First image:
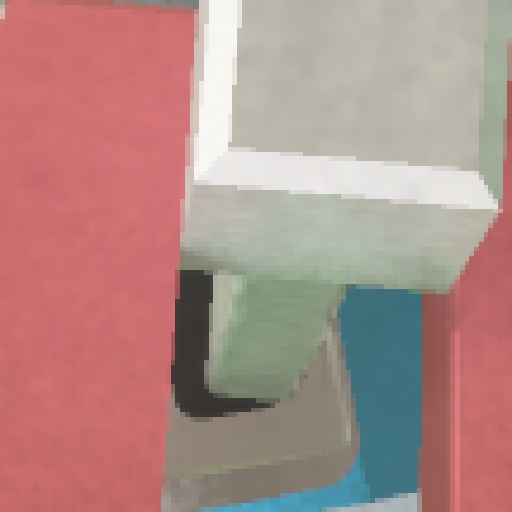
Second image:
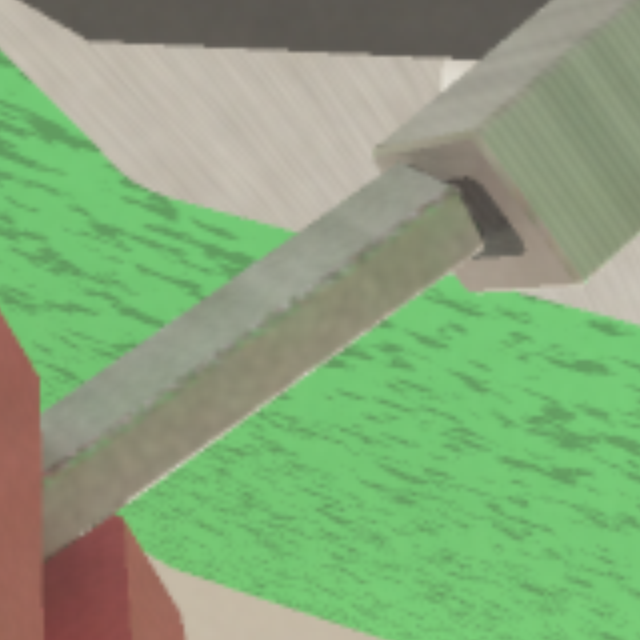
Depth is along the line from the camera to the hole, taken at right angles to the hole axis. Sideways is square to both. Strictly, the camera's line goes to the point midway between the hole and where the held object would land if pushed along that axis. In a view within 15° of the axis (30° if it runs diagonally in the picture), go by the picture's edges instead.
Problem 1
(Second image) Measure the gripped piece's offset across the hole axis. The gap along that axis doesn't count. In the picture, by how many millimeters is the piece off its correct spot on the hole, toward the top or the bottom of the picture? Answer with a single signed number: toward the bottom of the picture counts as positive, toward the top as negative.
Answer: -1.7 mm
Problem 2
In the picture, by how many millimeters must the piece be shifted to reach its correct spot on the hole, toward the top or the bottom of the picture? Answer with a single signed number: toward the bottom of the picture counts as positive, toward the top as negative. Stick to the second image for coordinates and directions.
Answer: +1.7 mm
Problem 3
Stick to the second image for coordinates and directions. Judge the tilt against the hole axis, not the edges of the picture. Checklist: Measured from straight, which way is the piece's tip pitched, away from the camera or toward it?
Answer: The tip is pitched 7° toward the camera.
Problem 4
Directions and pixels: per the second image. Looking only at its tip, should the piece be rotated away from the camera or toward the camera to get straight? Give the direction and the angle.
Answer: Away from the camera, 7°
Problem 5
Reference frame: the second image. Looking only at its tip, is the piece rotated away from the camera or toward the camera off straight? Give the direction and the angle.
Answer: Toward the camera, 7°
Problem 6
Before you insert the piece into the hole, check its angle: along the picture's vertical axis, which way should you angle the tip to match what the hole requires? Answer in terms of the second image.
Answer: Up
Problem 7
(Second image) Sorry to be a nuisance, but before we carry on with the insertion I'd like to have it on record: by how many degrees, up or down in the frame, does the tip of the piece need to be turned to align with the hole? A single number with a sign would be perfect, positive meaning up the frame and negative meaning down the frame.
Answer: +5°
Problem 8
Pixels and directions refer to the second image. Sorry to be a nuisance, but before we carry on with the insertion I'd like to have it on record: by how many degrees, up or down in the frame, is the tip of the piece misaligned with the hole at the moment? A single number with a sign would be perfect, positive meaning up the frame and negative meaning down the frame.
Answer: -5°
